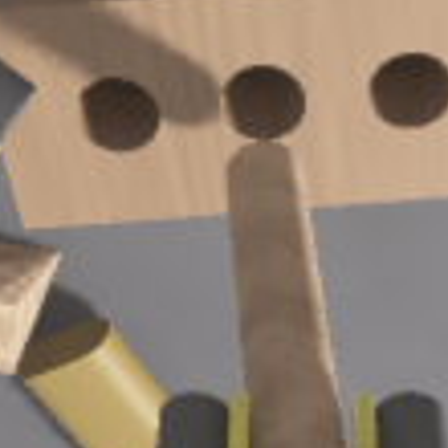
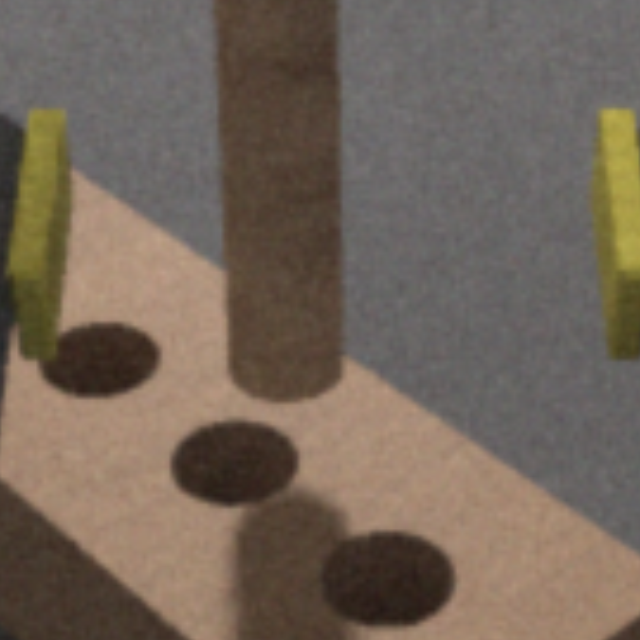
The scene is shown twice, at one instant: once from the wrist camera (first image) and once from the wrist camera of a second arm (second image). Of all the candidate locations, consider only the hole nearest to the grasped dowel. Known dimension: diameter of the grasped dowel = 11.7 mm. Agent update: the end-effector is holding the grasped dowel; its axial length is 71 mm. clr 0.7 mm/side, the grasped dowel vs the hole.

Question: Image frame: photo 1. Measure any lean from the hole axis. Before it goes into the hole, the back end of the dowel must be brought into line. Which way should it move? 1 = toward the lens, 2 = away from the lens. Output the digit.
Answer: 1
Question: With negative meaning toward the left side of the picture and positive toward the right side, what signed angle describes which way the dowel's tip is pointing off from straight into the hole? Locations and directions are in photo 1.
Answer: -5.9°
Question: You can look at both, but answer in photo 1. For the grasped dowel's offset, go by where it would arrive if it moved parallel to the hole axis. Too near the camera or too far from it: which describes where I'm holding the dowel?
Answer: Too far from it.
